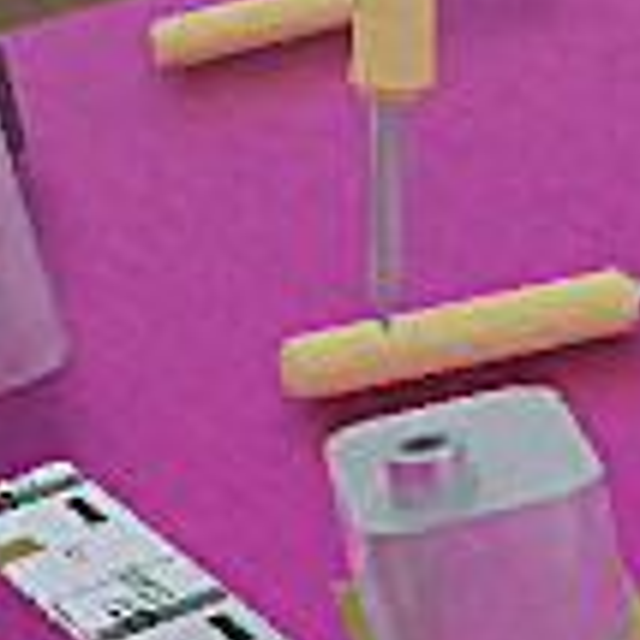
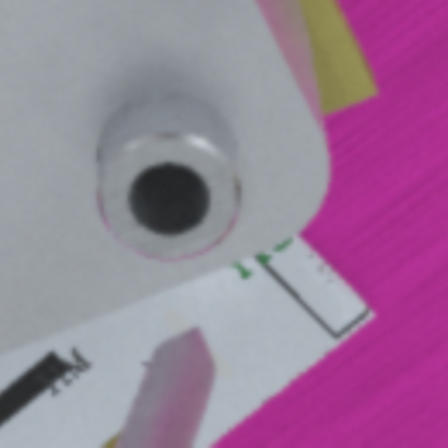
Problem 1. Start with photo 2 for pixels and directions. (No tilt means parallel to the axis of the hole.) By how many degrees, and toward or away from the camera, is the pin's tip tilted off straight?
11 degrees, away from the camera.
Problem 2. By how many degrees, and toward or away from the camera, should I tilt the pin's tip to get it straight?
11 degrees, toward the camera.
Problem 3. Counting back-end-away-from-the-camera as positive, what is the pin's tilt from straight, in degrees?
-11 degrees
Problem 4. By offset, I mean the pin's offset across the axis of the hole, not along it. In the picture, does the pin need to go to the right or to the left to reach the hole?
It needs to go to the left.
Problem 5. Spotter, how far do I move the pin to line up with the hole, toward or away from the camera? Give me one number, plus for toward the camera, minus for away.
+1 mm
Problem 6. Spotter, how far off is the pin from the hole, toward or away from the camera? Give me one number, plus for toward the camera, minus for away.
-1 mm
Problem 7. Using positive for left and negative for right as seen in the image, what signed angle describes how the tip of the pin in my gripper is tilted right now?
-9°
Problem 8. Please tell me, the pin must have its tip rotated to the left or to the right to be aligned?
To the left.
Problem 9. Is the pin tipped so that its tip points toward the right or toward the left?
Its tip points toward the right.
